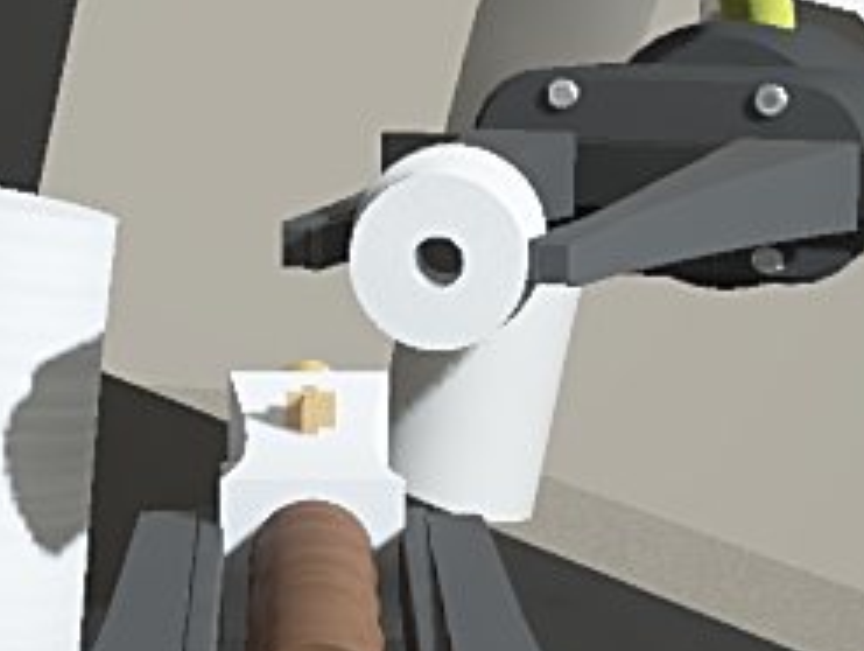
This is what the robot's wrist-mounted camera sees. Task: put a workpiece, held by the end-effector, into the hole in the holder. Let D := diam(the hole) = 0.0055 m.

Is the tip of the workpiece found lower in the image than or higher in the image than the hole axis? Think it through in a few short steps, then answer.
Tip at [306, 389], hole at [437, 262]
Gap along the axis ≈ 53.4 mm
Pushed straight in, it lands at [376, 295]
Its miss has a component of 34.4 px down in the image
Scale that way ≈ 9.57 px/mm
Offset = 34.4 / 9.57 = 3.6 mm
So: Lower
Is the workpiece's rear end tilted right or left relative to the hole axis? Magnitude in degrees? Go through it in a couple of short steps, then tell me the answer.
Tip at [306, 389]
30 mm back along its center line: [311, 535]
If it were straight, that would be at [242, 476]
The difference has a component of 67.3 px right
At about 15.51 px/mm, that's 67.3 / 15.51 = 4.3 mm
Its rear end leans asin(4.3 / 30) = 8° that way, so its tip points left
So: Right, 8°
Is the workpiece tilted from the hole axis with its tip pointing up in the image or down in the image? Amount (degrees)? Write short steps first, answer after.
Tip at [306, 389]
30 mm back along its center line: [311, 535]
If it were straight, that would be at [242, 476]
The difference has a component of 59.6 px down in the image
At about 15.6 px/mm, that's 59.6 / 15.6 = 3.8 mm
Its rear end leans asin(3.8 / 30) = 7° that way, so its tip points up in the image
So: Up, 7°
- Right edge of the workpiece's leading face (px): [338, 388]
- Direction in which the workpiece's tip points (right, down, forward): [-0.01, -0.15, 0.99]
